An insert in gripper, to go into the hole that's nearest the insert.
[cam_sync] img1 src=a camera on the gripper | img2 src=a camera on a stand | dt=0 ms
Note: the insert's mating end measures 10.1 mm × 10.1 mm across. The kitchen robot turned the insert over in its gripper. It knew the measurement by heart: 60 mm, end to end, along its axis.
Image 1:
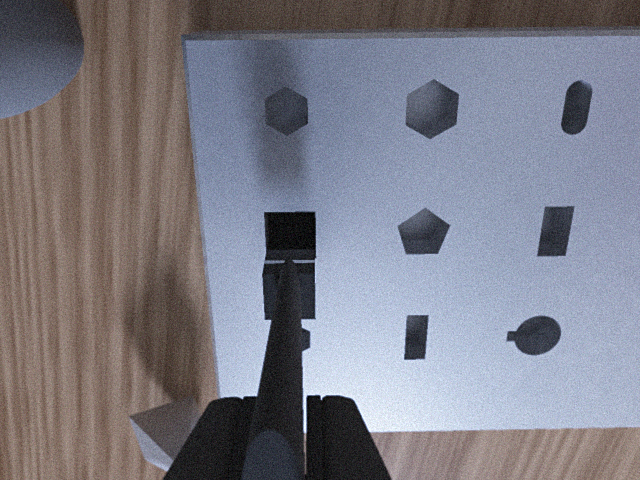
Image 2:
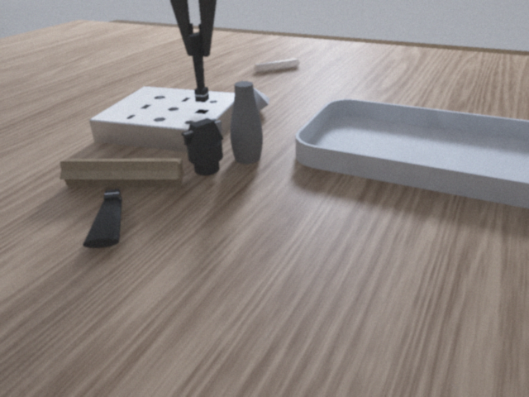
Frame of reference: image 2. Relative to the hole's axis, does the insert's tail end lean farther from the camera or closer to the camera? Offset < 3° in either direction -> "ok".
ok
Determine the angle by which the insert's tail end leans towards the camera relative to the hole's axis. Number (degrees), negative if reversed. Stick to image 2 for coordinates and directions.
0
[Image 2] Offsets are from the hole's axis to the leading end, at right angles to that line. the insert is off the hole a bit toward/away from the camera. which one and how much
away, 3.9 mm
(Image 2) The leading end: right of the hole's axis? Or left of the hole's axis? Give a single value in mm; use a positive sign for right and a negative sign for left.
1.5
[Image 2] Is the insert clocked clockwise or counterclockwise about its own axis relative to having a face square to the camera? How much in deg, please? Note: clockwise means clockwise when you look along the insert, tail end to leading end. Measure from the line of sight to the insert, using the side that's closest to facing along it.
Unclear from this view: somewhere between 62° clockwise and 18° clockwise. A closer look or another angle would help.
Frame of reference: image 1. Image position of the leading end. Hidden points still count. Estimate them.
(291, 270)
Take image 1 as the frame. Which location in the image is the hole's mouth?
(290, 235)
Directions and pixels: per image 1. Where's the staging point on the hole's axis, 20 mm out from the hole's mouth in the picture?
(287, 275)
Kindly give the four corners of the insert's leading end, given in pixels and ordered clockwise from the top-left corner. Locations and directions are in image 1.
(267, 250), (313, 249), (314, 289), (269, 290)
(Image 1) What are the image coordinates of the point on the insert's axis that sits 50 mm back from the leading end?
(278, 441)
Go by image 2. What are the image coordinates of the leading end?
(202, 100)
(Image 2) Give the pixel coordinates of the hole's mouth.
(201, 111)
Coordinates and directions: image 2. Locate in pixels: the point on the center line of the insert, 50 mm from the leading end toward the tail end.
(196, 46)
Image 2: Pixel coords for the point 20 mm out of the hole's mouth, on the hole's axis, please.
(199, 90)
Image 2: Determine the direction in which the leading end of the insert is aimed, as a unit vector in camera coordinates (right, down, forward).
[0.03, 0.85, 0.52]
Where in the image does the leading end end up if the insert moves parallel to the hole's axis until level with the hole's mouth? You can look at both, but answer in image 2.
(203, 109)
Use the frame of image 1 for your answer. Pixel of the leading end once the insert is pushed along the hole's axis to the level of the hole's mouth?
(292, 252)
